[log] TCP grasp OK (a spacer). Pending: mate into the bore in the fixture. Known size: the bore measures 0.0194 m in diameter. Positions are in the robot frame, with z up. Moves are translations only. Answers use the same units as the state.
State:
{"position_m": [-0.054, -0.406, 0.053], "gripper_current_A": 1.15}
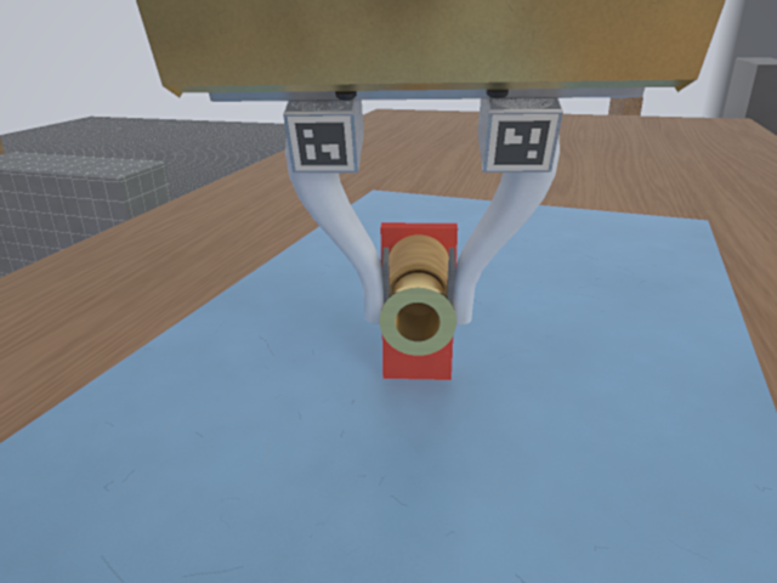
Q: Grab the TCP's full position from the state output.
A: [-0.054, -0.406, 0.053]
